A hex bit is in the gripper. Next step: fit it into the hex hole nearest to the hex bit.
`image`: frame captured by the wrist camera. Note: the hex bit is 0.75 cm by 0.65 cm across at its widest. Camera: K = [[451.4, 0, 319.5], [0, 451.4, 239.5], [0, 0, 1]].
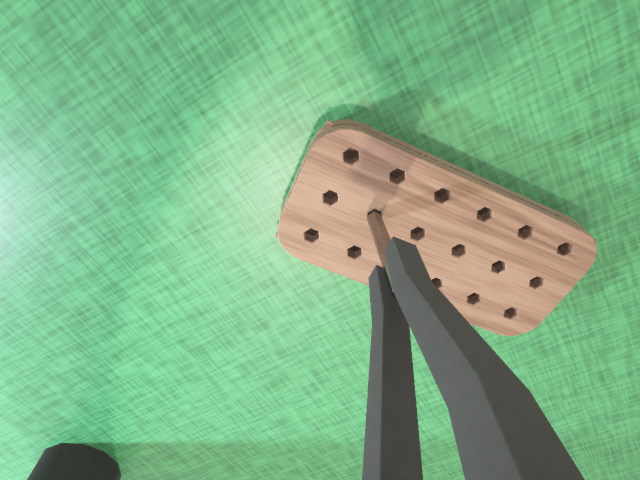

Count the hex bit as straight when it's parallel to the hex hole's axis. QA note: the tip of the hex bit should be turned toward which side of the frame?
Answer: Right
